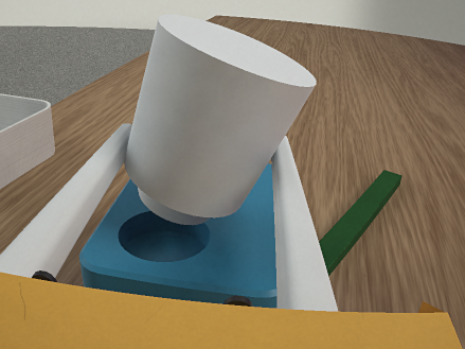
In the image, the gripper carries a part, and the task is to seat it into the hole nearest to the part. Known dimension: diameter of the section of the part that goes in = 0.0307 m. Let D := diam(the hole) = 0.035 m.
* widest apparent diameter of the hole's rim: 92 px
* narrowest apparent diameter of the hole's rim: 52 px
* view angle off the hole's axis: 55°
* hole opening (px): (164, 233)
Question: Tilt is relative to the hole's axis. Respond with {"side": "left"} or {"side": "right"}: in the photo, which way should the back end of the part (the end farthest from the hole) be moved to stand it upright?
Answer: {"side": "left"}
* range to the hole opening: 17.4 cm
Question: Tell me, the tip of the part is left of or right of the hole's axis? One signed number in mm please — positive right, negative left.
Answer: 4
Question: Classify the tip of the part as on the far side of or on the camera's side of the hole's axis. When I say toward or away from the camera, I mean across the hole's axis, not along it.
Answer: far side
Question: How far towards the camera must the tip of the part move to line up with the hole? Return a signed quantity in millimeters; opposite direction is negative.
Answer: 7
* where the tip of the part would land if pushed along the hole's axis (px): (175, 224)
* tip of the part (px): (175, 200)
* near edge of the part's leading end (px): (174, 222)
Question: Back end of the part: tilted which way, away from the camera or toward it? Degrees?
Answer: Toward the camera, 3°
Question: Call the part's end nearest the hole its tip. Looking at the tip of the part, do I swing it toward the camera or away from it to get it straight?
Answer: Toward
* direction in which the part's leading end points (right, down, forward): [-0.34, 0.84, 0.42]
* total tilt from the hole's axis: 19°
